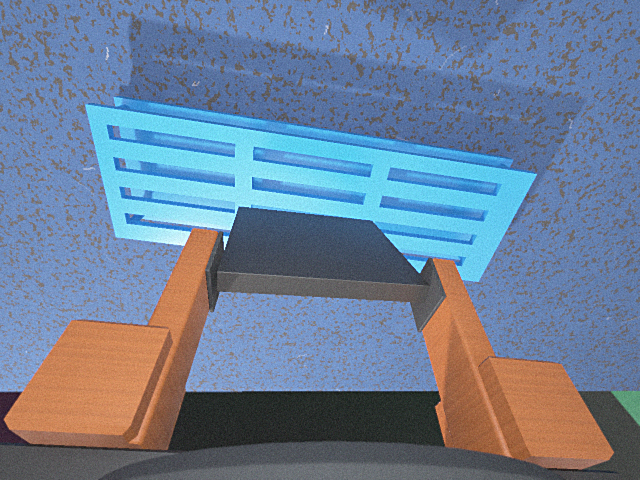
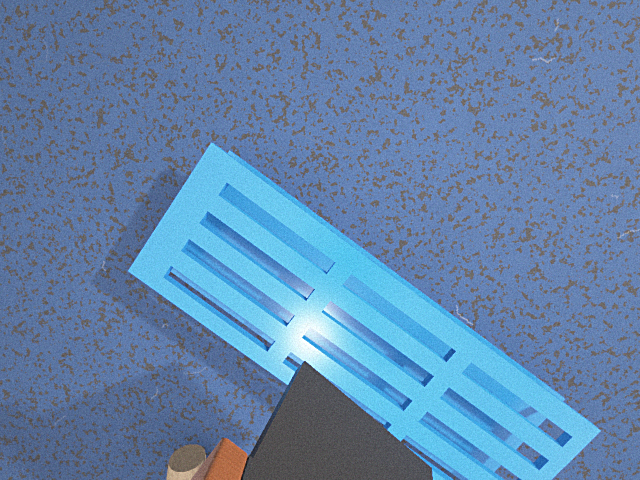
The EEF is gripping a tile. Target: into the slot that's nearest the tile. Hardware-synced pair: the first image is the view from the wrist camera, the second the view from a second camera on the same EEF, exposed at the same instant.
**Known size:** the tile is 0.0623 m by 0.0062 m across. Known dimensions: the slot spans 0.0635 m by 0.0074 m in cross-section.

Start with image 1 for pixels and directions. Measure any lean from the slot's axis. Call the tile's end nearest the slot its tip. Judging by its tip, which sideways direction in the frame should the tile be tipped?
Right
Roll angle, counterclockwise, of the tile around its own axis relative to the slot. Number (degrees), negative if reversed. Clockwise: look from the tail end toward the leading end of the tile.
-1
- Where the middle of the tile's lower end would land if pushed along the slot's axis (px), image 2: (356, 369)
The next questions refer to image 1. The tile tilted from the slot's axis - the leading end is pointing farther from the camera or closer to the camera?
Farther
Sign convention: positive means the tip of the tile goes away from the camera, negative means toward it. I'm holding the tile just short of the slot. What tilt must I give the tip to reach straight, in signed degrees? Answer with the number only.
-10
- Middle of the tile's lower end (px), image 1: (307, 219)
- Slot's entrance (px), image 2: (357, 369)
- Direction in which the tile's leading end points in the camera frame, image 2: [0.25, -0.21, 0.94]
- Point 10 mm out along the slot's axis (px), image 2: (358, 381)
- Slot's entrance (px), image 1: (309, 191)
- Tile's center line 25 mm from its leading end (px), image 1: (313, 240)
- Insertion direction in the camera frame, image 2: [0.05, -0.13, 0.99]
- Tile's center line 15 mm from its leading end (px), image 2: (356, 449)
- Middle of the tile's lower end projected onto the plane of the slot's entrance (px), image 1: (309, 190)
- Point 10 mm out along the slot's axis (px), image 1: (308, 198)
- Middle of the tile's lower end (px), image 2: (362, 417)
